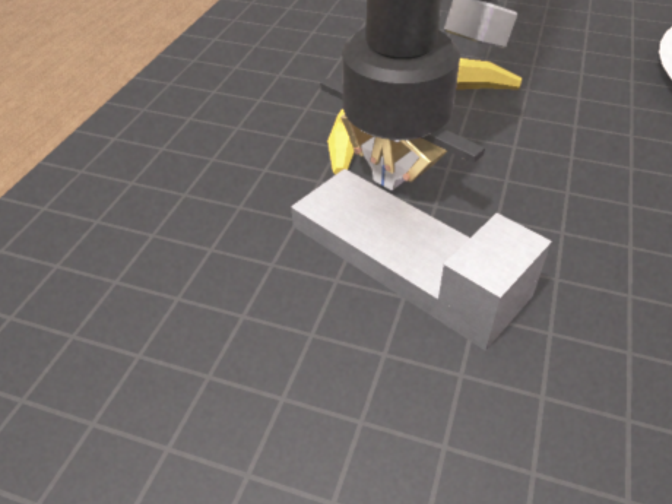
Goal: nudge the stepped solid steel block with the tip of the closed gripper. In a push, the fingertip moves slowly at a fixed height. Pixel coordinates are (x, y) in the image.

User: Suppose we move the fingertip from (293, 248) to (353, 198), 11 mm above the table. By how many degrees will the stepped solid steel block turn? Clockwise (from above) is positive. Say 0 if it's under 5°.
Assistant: 29
